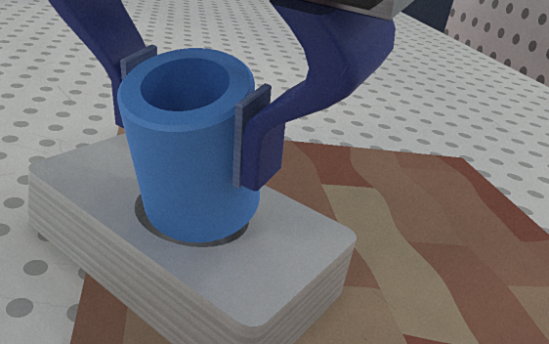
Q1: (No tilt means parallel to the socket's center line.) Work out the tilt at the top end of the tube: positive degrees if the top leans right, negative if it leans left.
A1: -12°

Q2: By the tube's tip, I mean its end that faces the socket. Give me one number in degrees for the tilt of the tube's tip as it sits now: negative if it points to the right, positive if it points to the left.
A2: -12°

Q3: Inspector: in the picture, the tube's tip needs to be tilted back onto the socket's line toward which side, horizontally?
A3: Left

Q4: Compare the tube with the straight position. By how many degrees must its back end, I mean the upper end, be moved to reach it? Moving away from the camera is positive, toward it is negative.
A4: +18°

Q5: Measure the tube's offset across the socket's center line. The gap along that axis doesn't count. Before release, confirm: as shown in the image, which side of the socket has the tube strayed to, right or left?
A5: Right
